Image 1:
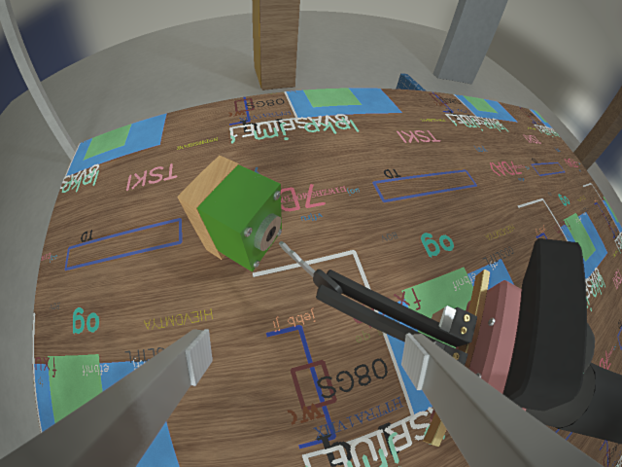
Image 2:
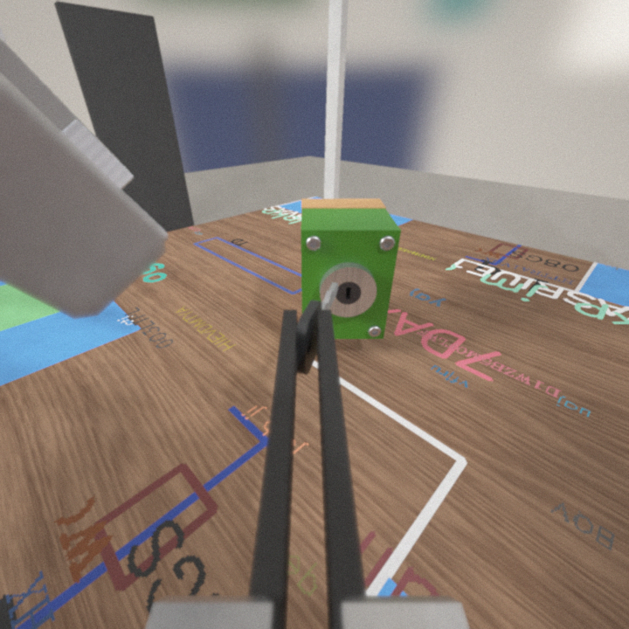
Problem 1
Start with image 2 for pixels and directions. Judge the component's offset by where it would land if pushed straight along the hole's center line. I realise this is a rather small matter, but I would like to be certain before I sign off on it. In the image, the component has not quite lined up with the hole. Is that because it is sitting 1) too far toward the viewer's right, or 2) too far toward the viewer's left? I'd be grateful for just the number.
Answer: 2
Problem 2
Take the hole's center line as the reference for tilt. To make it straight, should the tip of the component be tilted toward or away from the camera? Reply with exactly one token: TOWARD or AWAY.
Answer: TOWARD
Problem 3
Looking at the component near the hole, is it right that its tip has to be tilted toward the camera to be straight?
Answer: Yes
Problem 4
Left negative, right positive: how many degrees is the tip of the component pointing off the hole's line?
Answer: 15°
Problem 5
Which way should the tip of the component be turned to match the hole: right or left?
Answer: Left
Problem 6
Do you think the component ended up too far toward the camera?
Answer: Yes
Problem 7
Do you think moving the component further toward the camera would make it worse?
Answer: Yes
